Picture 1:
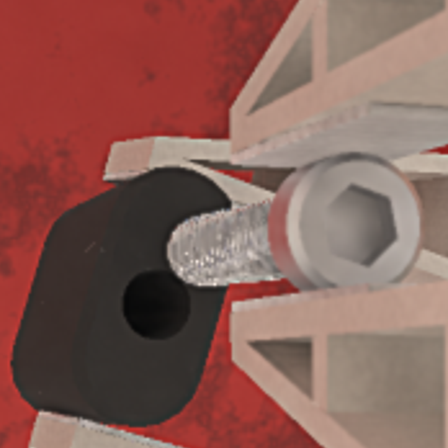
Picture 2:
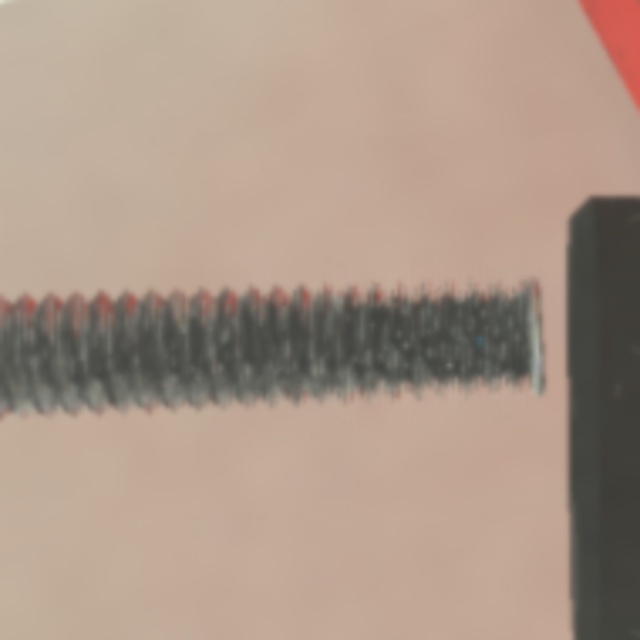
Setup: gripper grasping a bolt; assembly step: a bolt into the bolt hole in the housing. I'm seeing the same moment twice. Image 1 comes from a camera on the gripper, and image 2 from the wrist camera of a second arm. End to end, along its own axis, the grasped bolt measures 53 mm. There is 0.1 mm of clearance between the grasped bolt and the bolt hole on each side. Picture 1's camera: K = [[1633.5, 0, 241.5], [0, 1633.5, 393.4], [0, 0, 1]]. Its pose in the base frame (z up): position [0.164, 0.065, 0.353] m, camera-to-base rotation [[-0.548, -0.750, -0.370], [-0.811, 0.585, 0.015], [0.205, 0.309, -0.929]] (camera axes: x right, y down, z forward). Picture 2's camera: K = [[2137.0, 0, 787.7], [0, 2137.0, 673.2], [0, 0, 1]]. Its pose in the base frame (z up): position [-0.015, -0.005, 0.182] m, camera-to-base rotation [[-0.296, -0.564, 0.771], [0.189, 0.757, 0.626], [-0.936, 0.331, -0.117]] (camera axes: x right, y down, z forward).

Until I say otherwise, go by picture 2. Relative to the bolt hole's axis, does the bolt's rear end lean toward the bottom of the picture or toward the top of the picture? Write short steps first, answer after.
Tip at (542, 336)
30 mm back along its center line: (64, 354)
If it were straight, that would be at (60, 332)
The difference has a component of 22.6 px toward the bottom of the picture
At about 16.1 px/mm, that's 22.6 / 16.1 = 1.4 mm
Its rear end leans asin(1.4 / 30) = 3° that way, so its tip points toward the top of the picture
So: down
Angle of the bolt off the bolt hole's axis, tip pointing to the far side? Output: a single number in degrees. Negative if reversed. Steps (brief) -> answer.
If it were straight, the bolt would be seen about 88° from end-on
It's seen about 89° from end-on
Its rear end leans 89 - 88 = 1° to the far side, so its tip points to the near side
So: -1
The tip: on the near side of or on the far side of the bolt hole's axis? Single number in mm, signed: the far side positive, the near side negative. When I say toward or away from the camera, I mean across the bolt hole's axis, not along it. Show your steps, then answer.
Picture 2: tip at (542, 336), bolt hole at (571, 449)
Picture 1: tip at (199, 251), bolt hole at (156, 304)
Let g be the gap along the axis, d the offset away from picture 2's camera, and s the offset downward in picture 2
s ≈ -7.4 mm
In picture 2 it looks 1.8 mm out along the axis: 1.0 g + 0.04 d = 1.8
In picture 1 it looks 6.0 mm out along the axis: 0.27 g - 0.81 d - 0.52 s = 6.0
Solving: g = 1.9 mm, d = -2.0 mm
So: -2.0
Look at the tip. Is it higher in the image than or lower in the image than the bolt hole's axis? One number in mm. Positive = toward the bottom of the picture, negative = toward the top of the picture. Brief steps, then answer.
Tip at (542, 336), bolt hole at (571, 449)
Gap along the axis ≈ 1.9 mm
Pushed straight in, it lands at (571, 336)
Its miss has a component of 113.3 px toward the top of the picture
Scale that way ≈ 15.4 px/mm
Offset = 113.3 / 15.4 = 7.4 mm
So: -7.4
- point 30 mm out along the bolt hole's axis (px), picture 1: (237, 290)
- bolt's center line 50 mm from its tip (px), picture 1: (349, 227)
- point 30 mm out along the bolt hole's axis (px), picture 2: (102, 449)
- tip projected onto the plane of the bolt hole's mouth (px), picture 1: (195, 252)
